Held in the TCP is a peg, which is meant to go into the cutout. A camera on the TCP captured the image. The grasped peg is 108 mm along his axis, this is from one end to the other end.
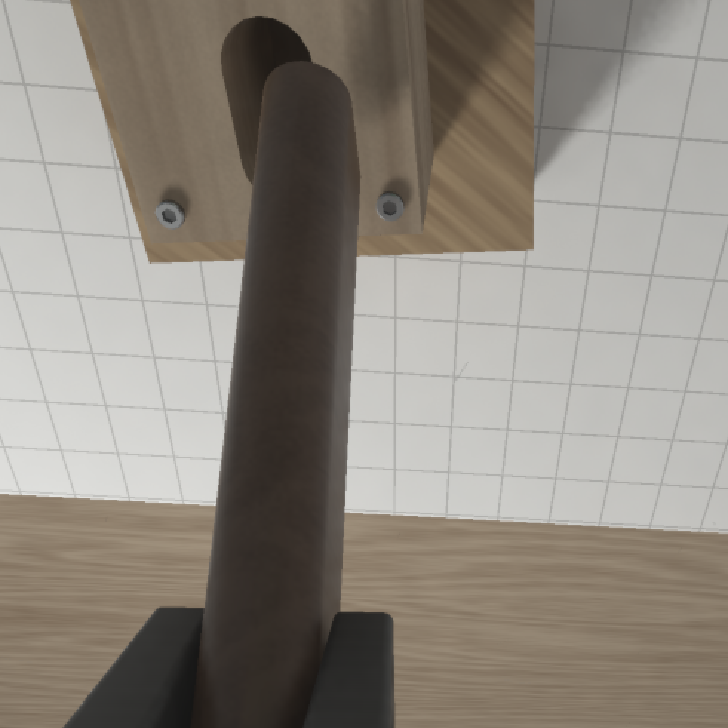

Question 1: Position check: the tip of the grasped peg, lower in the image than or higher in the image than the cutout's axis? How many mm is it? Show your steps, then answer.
Tip at (315, 134), cutout at (276, 117)
Gap along the axis ≈ 12.9 mm
Pushed straight in, it lands at (326, 115)
Its miss has a component of 1.8 px toward the top of the picture
Scale that way ≈ 6.32 px/mm
Offset = 1.8 / 6.32 = 0.3 mm
So: 0.3 mm higher
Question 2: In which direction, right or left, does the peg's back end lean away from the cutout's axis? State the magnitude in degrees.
1° right
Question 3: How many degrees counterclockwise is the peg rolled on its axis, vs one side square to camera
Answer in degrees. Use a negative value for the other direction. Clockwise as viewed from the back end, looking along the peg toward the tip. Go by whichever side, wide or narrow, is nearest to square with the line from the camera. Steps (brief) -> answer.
Across its tip, its midline runs from (281, 134) to (349, 135)
Square to the camera, that would run from (280, 128) to (349, 141)
So it's rolled about 12° counterclockwise
So: 12
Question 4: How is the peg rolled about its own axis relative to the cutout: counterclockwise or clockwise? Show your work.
Across its tip, its midline runs from (281, 134) to (349, 135)
Matched to the cutout, that would run from (281, 136) to (349, 133)
So it's rolled about 4° clockwise
So: clockwise
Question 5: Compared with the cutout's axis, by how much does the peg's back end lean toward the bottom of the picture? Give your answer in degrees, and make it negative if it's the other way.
28
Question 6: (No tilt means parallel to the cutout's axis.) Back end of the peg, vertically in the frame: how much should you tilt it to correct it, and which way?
28°, up
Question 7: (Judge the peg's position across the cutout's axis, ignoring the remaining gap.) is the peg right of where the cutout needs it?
yes
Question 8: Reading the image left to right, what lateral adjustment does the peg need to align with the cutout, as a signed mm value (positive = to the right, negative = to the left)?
-8.8 mm
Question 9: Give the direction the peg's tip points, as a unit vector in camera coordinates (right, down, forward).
[-0.03, -0.92, 0.39]
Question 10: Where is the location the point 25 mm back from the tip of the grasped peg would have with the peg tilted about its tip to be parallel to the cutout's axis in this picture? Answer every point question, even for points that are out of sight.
(288, 182)
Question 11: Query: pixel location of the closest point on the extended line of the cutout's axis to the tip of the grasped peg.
(261, 136)
